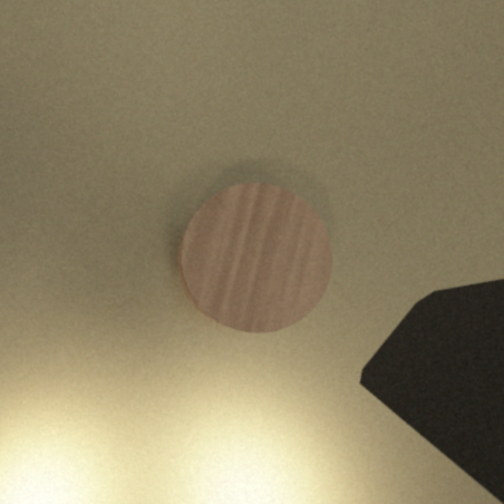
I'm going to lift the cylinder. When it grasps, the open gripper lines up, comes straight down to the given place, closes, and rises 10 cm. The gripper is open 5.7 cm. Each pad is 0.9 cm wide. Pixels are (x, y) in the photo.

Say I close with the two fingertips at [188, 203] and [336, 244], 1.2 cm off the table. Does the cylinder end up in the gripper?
Yes.
